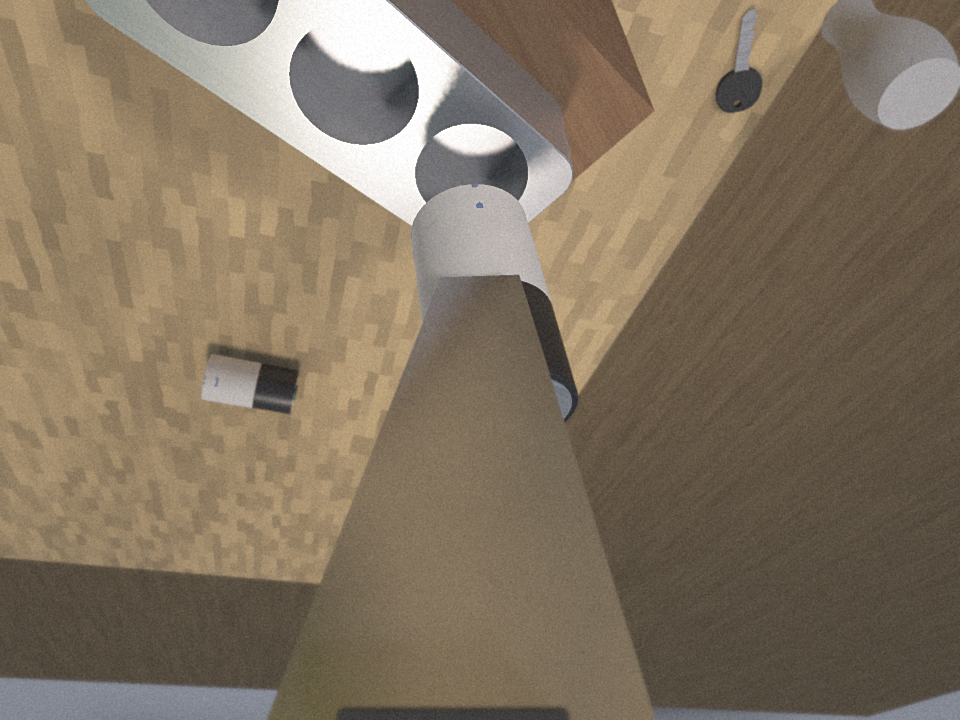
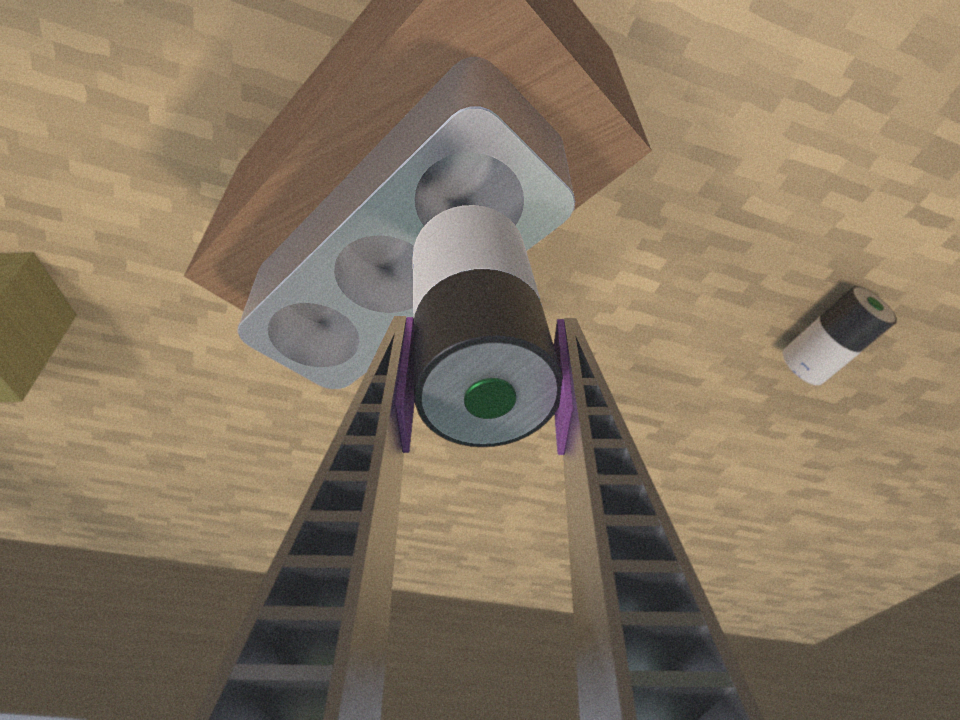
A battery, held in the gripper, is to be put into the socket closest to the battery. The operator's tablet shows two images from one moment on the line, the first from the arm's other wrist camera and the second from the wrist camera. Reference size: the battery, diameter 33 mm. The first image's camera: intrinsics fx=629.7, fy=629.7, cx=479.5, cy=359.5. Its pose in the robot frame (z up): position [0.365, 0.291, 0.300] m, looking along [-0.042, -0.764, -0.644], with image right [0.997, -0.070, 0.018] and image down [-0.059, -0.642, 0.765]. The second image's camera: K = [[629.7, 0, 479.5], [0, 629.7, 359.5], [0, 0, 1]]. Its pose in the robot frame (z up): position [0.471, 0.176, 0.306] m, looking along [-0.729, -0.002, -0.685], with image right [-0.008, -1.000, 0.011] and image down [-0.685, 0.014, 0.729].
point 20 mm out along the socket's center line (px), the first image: (472, 216)
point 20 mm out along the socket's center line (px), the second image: (469, 240)
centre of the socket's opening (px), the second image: (469, 203)
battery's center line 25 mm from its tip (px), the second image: (476, 304)
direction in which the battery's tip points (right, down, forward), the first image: [-0.15, -0.80, 0.58]
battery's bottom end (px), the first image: (469, 231)
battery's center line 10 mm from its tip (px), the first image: (474, 255)
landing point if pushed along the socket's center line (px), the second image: (469, 205)
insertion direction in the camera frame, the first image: [-0.02, -0.76, 0.64]
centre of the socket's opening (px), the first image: (471, 176)
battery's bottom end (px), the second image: (469, 256)
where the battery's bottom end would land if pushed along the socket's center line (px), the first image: (468, 176)
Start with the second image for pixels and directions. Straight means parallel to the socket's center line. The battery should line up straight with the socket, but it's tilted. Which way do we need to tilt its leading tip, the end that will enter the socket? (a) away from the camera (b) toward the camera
b
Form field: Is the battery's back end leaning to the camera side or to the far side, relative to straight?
The back end leans 7.6° to the camera side.
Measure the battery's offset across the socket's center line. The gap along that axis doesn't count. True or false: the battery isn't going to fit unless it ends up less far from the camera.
True
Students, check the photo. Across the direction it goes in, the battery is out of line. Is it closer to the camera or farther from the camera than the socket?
Farther
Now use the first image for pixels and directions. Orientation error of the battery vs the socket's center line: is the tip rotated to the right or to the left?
left
